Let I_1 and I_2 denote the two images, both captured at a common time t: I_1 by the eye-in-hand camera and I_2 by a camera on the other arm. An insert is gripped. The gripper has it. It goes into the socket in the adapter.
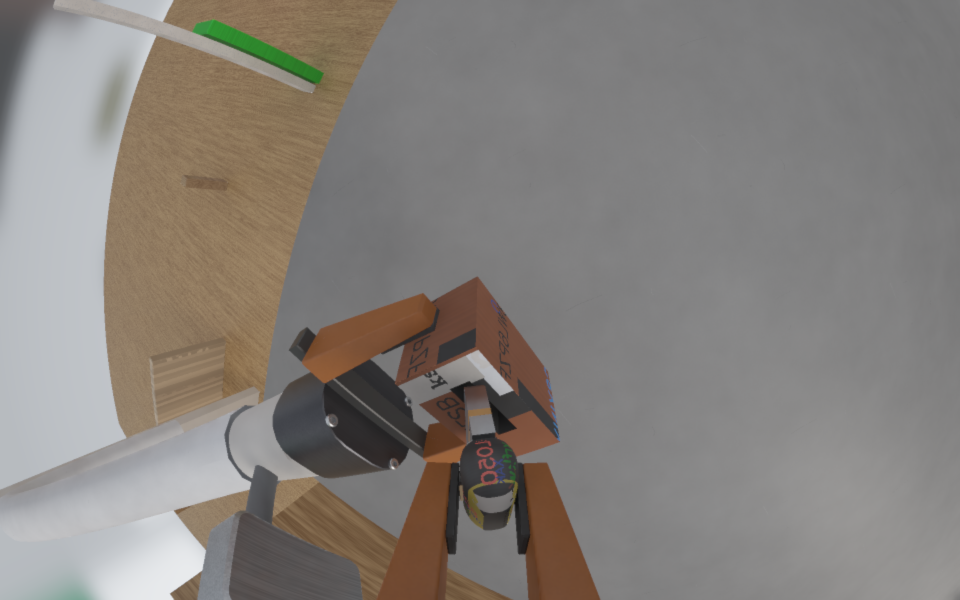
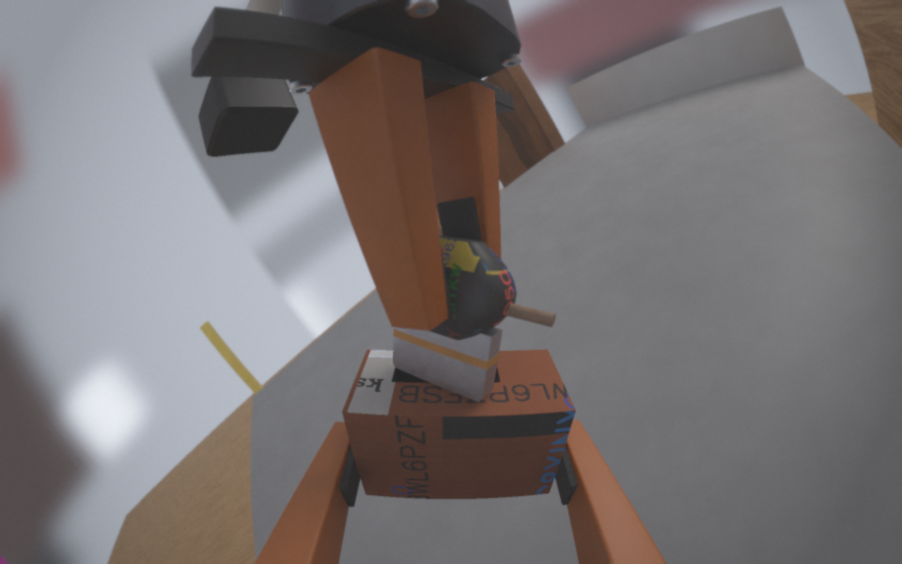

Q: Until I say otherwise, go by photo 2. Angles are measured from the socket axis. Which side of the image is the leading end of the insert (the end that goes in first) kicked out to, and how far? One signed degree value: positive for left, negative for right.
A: 6°
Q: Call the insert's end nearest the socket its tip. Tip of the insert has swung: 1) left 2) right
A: 1
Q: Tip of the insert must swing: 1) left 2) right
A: 2
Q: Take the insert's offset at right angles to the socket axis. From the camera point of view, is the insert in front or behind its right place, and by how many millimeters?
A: In front, 2.9 mm
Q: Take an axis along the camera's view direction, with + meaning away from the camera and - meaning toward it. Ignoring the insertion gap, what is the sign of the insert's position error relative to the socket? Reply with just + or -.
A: -
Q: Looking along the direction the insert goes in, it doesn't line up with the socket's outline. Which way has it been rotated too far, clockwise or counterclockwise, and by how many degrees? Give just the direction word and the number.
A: clockwise 33
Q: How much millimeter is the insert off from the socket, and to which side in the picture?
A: 1.5 mm to the left
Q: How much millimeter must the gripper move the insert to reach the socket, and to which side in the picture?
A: 1.5 mm to the right
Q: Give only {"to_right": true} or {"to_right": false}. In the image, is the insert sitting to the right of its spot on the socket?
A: {"to_right": false}
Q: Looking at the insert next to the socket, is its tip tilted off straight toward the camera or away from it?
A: Its tip is tilted off toward the camera.
